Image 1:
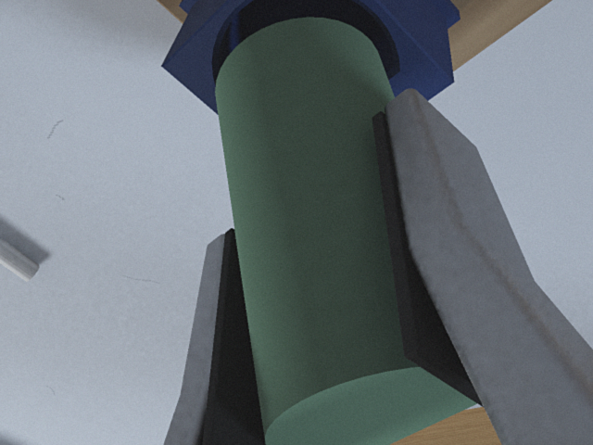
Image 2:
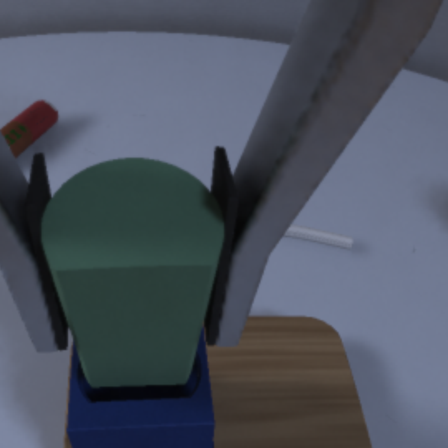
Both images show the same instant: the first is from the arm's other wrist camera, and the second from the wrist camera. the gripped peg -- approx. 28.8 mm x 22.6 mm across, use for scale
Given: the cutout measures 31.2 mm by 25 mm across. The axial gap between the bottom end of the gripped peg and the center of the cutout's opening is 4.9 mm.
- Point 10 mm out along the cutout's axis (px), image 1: [299, 105]
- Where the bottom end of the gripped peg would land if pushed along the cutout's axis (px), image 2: [138, 367]
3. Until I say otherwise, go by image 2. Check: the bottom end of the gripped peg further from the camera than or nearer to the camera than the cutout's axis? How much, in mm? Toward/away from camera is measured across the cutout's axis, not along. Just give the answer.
0.5 mm further
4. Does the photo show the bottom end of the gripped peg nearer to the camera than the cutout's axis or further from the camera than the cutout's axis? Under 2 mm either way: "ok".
ok
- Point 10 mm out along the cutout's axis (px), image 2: [136, 343]
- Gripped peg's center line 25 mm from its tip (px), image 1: [328, 202]
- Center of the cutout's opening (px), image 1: [305, 75]
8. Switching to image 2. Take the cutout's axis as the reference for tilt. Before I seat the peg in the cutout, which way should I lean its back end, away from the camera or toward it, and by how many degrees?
Away from the camera, by 19.8 degrees.
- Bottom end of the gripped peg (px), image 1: [299, 88]
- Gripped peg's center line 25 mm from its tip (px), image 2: [135, 313]
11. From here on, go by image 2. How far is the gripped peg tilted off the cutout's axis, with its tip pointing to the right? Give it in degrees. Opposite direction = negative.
-1.4
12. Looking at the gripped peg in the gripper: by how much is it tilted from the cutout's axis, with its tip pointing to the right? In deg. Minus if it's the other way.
-1.4
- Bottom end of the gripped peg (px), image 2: [137, 355]
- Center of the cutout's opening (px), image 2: [139, 368]
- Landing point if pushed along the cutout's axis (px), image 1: [302, 73]
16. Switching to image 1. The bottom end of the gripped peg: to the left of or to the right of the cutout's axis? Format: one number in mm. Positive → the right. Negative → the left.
-0.4
